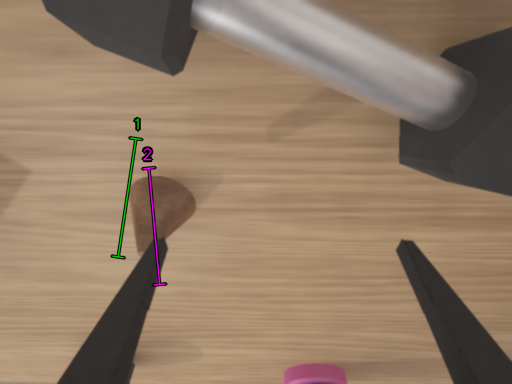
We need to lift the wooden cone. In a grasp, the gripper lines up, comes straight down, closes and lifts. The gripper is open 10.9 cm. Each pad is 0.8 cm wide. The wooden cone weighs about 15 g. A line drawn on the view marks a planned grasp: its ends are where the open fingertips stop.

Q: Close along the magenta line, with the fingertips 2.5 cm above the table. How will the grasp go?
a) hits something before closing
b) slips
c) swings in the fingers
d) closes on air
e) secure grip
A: e
